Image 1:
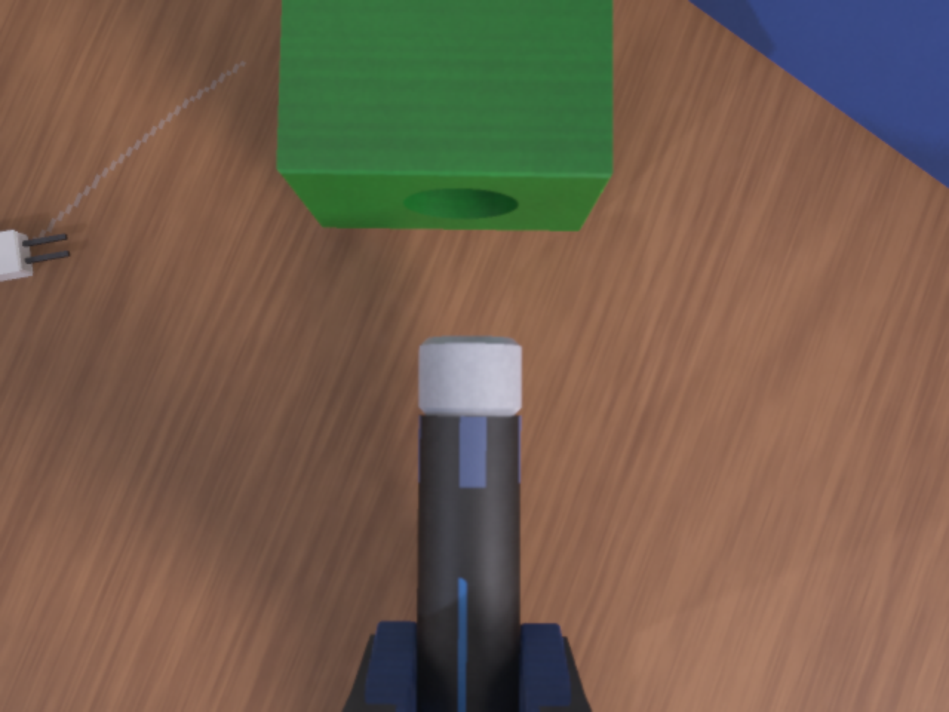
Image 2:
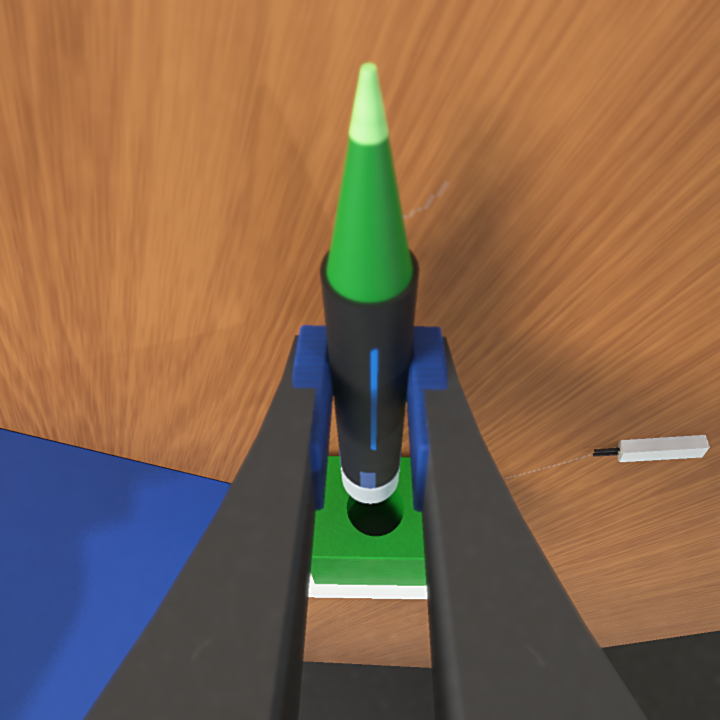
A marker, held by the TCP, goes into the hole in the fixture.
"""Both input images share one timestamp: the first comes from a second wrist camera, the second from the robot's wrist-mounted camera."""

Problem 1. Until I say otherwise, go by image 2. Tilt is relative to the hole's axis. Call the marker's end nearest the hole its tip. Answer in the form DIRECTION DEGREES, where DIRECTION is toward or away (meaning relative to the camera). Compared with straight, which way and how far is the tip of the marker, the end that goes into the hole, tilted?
toward 2
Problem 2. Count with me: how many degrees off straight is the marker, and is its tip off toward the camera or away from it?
2 degrees, toward the camera.
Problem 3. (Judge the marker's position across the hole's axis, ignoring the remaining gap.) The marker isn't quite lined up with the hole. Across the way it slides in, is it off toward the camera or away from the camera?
away
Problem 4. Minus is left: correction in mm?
1.4 mm
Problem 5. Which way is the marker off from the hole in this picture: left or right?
left
